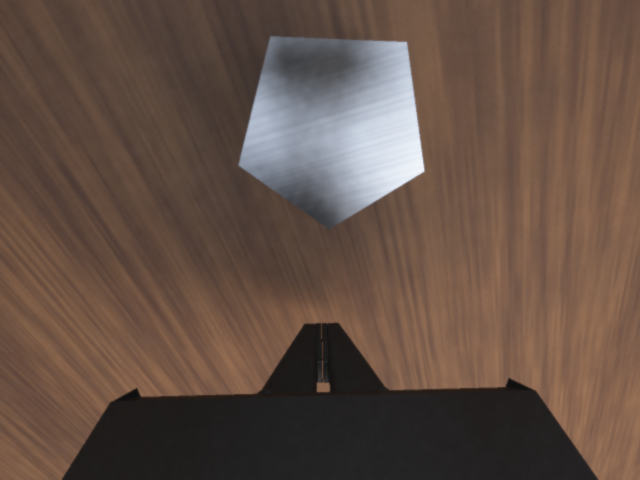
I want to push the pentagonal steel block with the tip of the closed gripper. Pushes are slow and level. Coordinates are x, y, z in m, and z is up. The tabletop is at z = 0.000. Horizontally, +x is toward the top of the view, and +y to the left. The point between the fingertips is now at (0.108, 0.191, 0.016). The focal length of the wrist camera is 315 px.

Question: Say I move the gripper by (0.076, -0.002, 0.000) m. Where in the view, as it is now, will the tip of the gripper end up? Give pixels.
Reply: (327, 168)

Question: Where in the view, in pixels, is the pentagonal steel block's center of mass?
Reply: (330, 127)

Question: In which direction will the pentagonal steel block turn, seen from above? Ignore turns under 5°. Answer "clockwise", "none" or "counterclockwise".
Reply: none

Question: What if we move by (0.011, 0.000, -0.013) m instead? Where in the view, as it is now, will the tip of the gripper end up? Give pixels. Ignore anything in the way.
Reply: (321, 295)

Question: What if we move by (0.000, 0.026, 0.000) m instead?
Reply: (265, 333)
